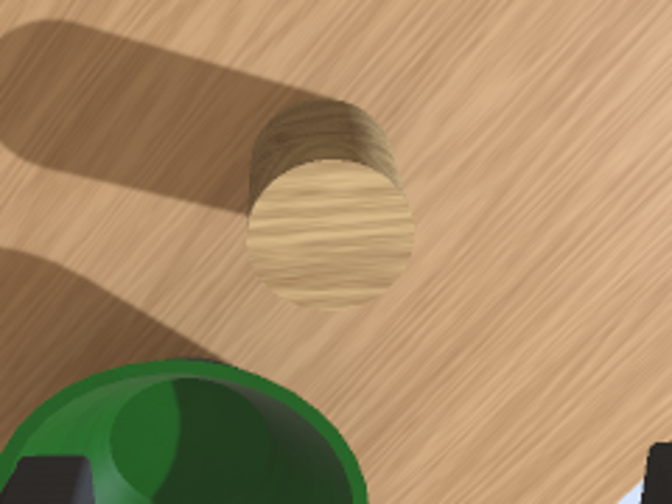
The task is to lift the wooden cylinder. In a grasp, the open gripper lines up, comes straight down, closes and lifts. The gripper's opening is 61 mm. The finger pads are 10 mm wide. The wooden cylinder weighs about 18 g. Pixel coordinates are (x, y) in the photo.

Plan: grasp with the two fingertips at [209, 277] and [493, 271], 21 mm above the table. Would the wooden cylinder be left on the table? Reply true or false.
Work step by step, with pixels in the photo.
Way in: clear.
The fingers overlap it by 15 mm from their tips.
They only catch its edge, so the first finger pushes it aside.
Answer: true
